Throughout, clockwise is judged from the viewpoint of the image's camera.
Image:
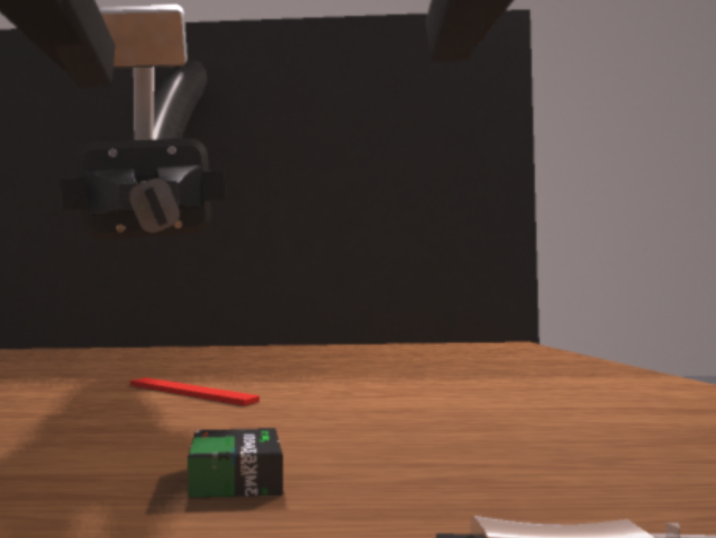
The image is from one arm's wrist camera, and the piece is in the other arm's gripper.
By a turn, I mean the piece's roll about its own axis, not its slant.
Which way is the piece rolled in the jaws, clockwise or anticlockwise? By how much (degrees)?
anticlockwise, 18.1°
